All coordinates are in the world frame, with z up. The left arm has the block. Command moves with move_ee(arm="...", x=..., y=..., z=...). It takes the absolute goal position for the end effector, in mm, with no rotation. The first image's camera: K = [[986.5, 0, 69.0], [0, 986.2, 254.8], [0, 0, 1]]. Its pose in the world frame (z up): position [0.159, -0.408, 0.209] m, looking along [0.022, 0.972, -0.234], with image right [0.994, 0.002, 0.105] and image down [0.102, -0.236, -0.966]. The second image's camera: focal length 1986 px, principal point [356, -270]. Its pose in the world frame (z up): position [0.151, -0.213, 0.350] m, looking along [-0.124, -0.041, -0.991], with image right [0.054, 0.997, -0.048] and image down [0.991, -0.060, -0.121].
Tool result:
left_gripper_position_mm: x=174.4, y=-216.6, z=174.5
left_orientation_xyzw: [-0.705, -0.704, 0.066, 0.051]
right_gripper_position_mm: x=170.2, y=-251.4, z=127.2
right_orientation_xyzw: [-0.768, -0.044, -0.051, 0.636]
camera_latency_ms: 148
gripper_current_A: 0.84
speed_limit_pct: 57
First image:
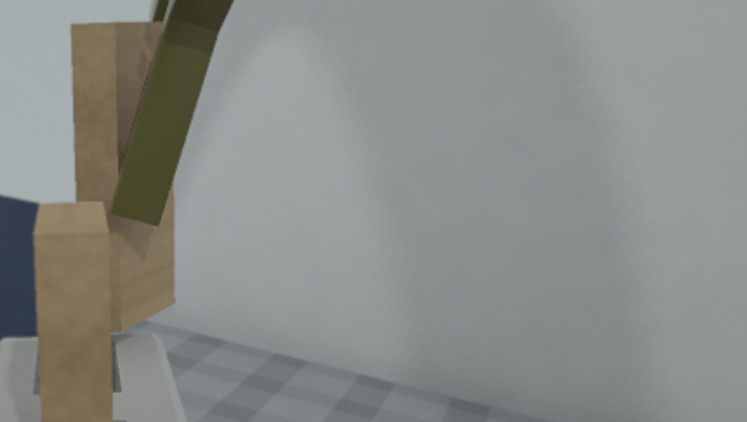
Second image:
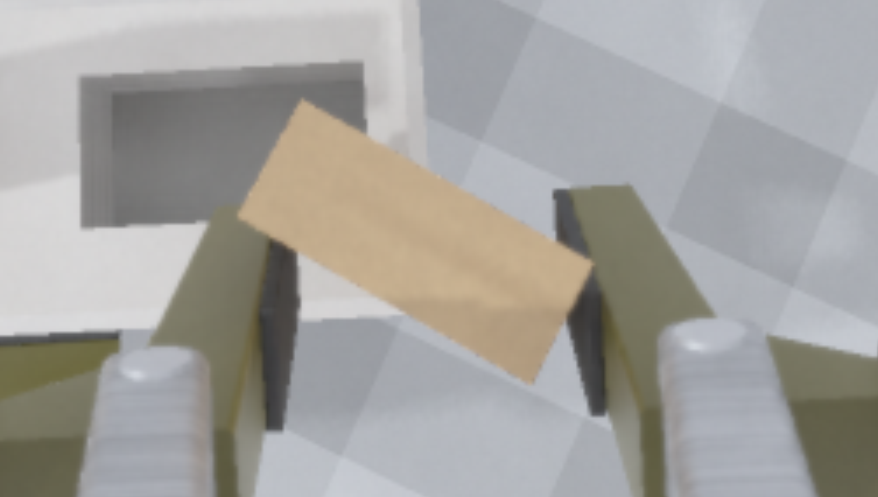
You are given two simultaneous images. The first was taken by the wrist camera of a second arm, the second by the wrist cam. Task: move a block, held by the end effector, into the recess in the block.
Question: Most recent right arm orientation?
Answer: [-0.768, -0.044, -0.051, 0.636]
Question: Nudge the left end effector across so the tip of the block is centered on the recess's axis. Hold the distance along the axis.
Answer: move_ee(arm="left", x=163.7, y=-235.7, z=173.4)
